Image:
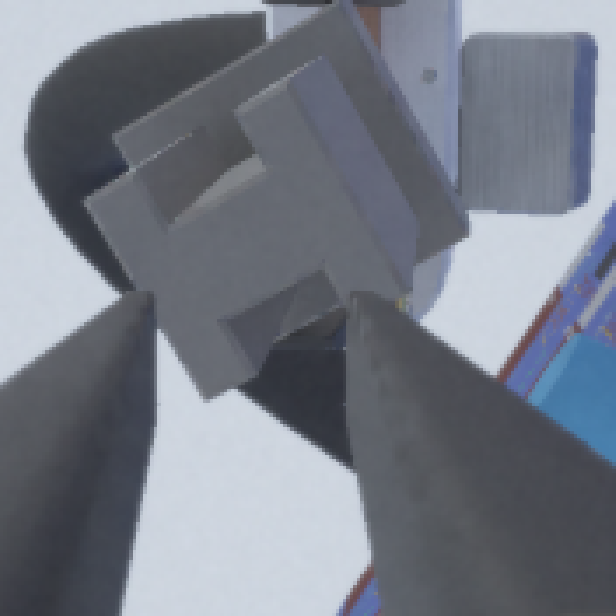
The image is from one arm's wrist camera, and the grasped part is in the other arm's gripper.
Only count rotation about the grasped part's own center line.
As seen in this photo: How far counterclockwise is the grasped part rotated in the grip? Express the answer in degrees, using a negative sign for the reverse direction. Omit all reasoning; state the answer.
30

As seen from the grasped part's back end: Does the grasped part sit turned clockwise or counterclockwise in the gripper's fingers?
Clockwise

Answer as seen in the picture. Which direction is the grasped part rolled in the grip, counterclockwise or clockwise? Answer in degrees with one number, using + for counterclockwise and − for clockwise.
30
